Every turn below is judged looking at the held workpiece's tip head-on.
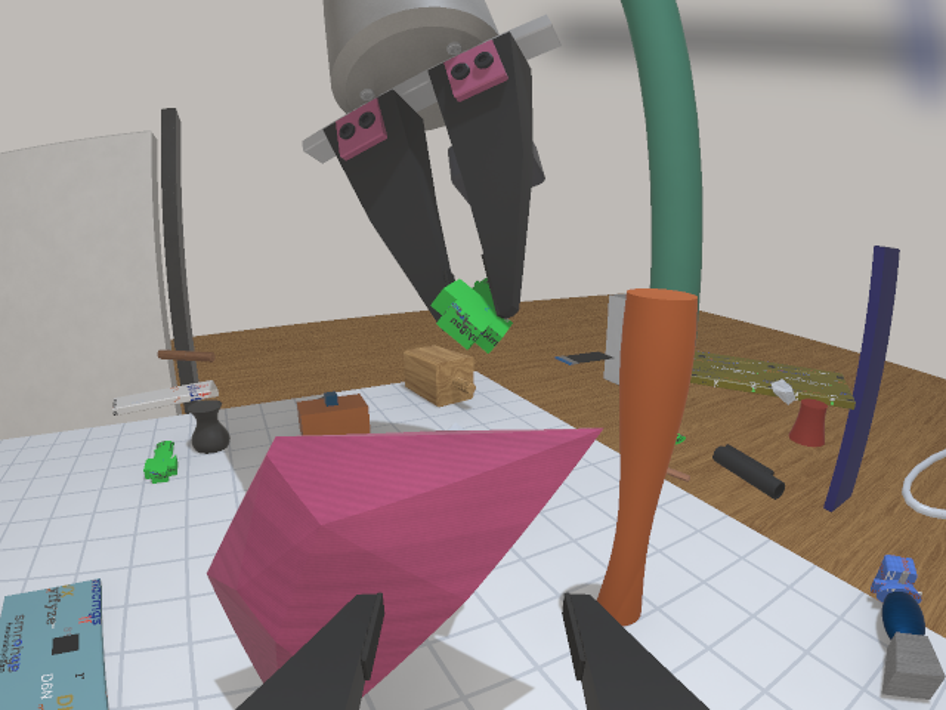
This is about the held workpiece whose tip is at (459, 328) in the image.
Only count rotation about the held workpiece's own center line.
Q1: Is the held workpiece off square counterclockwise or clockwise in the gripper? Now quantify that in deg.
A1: Counterclockwise, 29 deg
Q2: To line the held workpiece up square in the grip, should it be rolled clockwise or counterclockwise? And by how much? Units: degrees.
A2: Clockwise, 29 deg
